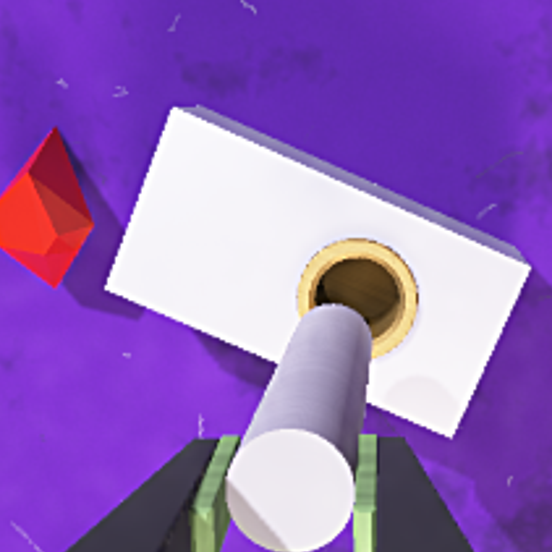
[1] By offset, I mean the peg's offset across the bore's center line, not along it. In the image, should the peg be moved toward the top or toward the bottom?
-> Top
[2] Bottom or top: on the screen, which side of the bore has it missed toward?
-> bottom
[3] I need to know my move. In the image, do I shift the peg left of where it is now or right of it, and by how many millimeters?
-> Right of it, 3 mm
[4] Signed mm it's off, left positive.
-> 3 mm
